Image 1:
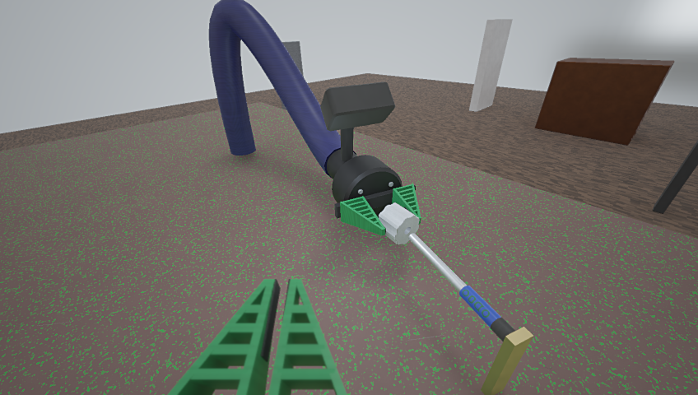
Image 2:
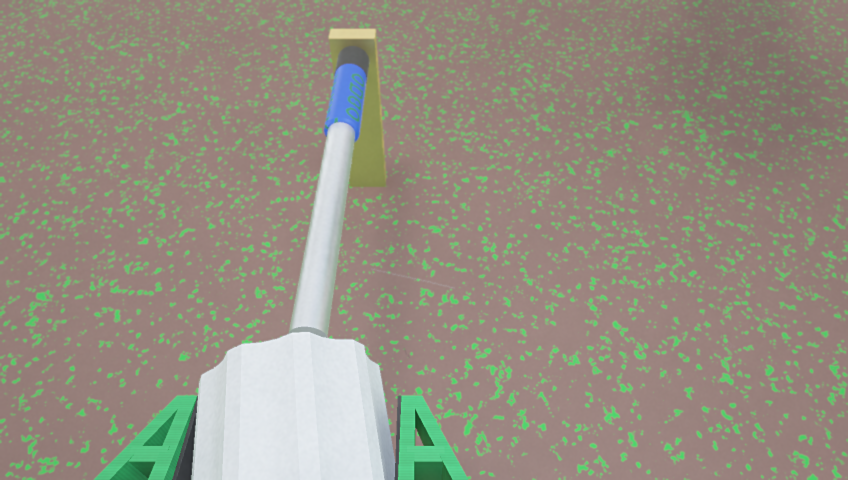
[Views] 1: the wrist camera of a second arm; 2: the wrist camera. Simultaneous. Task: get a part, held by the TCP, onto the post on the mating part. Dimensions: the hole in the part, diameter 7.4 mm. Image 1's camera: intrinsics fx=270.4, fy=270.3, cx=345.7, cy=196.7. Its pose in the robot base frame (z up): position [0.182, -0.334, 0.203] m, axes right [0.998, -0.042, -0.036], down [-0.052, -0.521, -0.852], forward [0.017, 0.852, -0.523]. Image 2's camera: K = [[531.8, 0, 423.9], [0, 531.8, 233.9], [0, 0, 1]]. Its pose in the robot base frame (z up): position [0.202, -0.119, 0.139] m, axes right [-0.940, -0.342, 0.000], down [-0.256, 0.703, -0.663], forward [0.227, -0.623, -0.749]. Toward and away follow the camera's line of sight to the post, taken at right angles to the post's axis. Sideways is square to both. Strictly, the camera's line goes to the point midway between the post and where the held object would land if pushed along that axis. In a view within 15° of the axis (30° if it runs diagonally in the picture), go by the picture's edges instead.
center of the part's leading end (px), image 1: (407, 230)
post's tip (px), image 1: (411, 236)
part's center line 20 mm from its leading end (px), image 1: (391, 219)
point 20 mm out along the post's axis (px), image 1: (399, 223)
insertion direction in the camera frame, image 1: [0.38, 0.47, -0.80]
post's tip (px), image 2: (307, 336)
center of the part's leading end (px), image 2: (292, 379)
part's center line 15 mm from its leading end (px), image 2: (297, 466)
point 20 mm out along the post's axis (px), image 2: (289, 446)
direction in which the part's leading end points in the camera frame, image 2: [-0.21, -0.72, 0.66]
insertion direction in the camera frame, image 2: [0.00, -0.75, 0.66]
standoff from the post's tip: 8.5 mm
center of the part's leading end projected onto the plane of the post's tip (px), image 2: (300, 337)
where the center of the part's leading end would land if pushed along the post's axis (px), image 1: (413, 236)
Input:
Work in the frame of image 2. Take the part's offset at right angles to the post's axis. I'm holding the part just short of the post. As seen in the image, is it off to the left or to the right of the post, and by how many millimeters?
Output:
To the left, 1.3 mm
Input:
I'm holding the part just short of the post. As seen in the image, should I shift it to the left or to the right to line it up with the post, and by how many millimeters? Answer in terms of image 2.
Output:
To the right, 1.3 mm
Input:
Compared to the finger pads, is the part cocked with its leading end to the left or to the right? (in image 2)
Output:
left
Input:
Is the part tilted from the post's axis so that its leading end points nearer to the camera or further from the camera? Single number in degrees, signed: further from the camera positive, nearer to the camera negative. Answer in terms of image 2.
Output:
4
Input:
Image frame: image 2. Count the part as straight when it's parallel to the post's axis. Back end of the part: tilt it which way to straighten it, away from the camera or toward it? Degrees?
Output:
Away from the camera, 4°
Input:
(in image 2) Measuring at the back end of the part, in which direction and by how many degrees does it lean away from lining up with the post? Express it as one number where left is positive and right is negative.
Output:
-11°
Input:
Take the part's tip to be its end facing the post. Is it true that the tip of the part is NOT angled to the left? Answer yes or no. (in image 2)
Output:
no
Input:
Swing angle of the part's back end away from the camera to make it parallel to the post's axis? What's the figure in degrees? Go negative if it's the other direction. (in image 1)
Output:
8
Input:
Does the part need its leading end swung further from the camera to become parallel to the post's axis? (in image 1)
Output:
no
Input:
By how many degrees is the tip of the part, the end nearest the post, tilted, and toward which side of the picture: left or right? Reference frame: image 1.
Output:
9° to the right
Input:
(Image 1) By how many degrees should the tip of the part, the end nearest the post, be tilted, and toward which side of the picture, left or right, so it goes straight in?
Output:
9° to the left
